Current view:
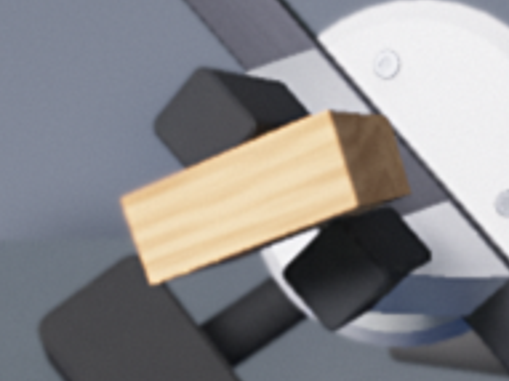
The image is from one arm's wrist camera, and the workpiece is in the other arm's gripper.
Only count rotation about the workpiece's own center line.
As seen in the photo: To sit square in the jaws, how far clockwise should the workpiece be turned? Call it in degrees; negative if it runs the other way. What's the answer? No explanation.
-24
